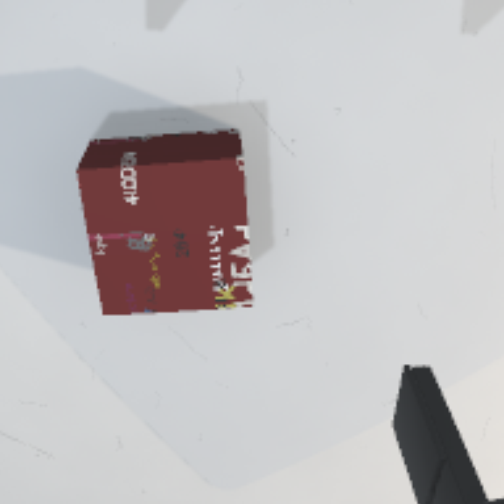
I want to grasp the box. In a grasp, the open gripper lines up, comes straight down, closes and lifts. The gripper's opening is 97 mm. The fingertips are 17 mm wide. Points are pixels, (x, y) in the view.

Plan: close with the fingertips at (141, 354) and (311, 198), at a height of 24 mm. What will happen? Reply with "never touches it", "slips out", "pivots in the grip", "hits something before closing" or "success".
slips out
